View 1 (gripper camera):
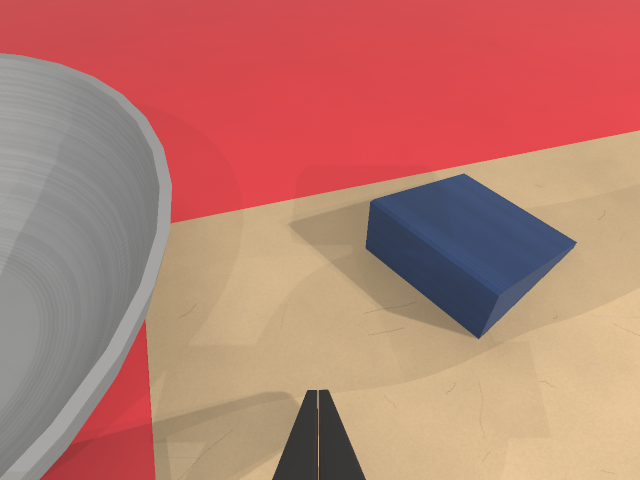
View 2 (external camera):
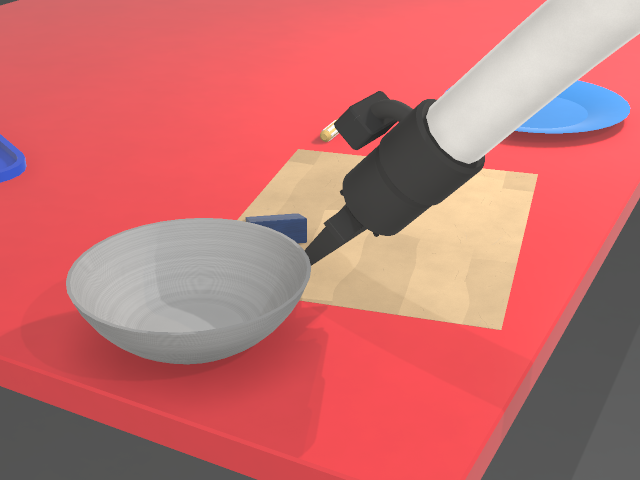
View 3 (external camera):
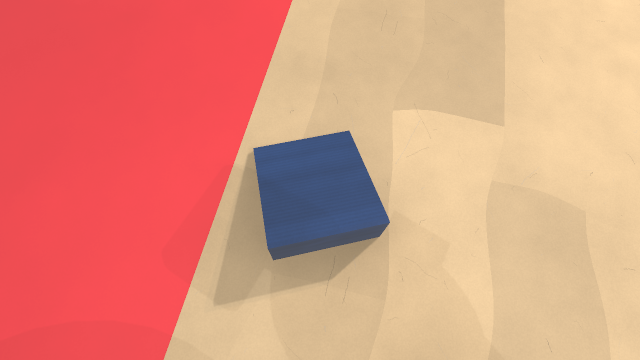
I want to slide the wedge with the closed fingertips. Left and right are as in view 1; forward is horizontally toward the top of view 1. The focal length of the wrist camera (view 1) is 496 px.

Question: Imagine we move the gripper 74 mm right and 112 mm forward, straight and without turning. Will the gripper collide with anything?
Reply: Yes

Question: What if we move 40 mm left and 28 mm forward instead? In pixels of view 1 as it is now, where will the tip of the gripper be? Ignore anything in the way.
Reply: [191, 322]

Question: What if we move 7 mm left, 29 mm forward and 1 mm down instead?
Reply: [297, 319]
